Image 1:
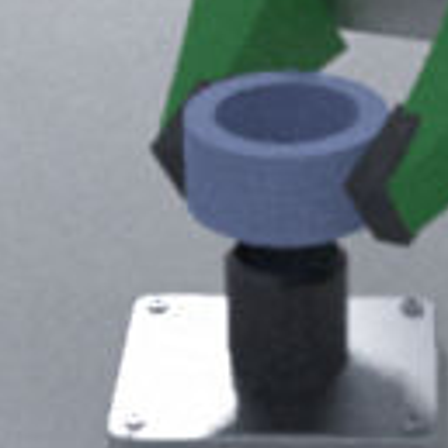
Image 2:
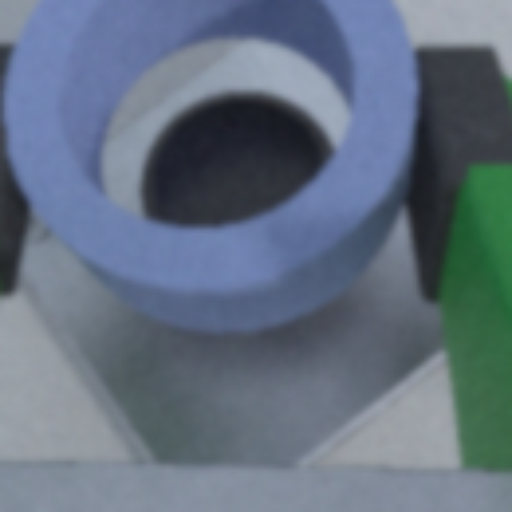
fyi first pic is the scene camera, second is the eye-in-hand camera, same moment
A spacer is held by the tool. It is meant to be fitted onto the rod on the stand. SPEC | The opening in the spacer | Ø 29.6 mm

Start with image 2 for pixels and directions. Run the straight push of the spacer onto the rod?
Yes. It's lined up and straight, so guide it straight on.
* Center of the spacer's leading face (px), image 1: (288, 198)
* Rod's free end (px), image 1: (286, 250)
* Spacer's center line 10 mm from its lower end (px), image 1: (287, 154)
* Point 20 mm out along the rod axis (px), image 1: (284, 162)
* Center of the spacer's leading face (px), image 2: (227, 153)
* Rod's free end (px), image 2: (238, 177)
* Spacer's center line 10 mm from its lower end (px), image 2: (216, 121)
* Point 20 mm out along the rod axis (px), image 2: (217, 116)
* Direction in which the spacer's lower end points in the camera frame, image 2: [0.17, 0.37, 0.91]
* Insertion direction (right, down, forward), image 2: [0.16, 0.37, 0.91]
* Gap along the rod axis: 0.011 m
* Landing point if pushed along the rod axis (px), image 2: (238, 185)
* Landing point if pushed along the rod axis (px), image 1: (289, 248)
